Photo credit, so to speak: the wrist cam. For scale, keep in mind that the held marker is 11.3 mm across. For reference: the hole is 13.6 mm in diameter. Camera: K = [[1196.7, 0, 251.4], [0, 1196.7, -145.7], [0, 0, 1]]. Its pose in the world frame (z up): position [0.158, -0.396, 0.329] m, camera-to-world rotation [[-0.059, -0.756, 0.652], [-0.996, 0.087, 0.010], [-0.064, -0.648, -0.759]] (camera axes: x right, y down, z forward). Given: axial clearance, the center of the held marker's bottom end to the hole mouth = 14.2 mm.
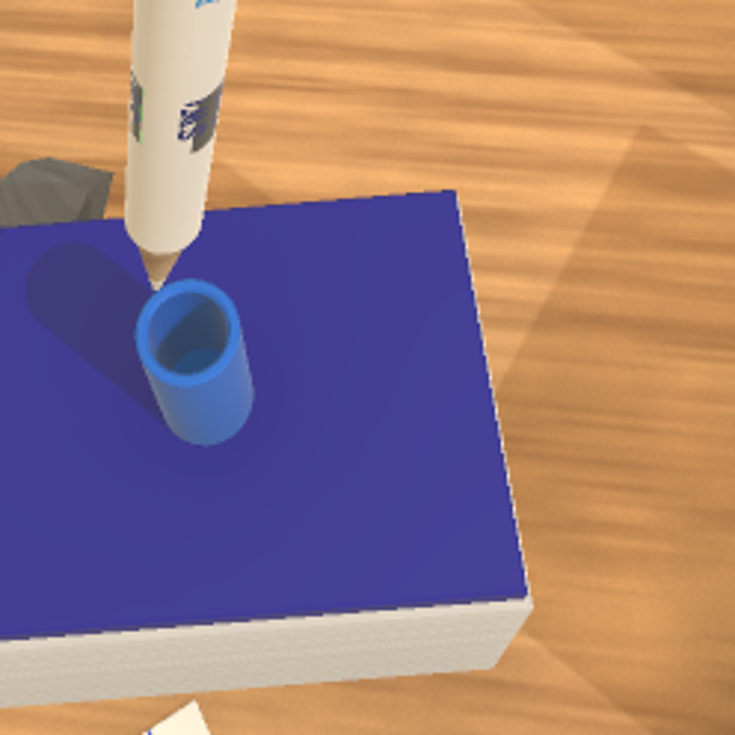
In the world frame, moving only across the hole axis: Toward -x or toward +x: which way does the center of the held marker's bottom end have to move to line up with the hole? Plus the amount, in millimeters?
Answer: 2 mm -x
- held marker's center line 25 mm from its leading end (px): (163, 220)
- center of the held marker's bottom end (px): (156, 287)
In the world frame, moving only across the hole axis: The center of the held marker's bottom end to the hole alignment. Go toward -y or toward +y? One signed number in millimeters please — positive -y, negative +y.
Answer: +3
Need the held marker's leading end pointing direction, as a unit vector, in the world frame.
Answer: [-0.01, 0.16, -0.99]
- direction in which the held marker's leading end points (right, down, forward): [-0.10, 0.66, 0.75]
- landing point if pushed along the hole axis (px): (166, 318)
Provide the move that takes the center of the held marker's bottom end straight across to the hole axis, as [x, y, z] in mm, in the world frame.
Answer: [-2.3, -3.5, 0.0]
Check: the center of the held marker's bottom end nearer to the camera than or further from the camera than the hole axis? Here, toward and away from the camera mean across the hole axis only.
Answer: further
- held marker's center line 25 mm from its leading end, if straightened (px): (135, 223)
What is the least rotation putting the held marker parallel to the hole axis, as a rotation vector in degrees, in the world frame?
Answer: [-9, 0, 0]
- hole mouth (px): (187, 330)
